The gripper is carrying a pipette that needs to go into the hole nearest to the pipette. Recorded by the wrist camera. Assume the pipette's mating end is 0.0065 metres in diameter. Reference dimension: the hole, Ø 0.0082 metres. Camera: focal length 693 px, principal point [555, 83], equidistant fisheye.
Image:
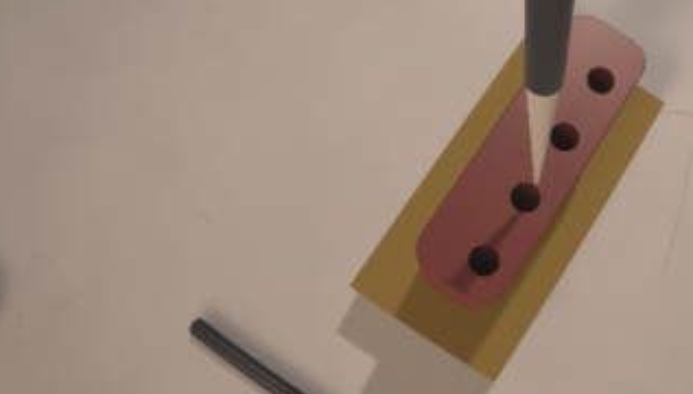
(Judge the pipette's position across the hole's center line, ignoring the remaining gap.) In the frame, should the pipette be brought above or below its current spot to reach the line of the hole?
Below

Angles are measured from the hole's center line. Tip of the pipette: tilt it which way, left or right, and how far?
6.3° to the left

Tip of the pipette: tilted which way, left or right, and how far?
6.3° to the right

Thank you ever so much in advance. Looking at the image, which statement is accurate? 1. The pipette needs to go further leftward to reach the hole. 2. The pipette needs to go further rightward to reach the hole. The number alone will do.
1

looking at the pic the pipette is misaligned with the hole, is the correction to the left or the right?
to the left

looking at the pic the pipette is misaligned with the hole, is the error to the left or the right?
to the right

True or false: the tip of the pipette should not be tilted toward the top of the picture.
False
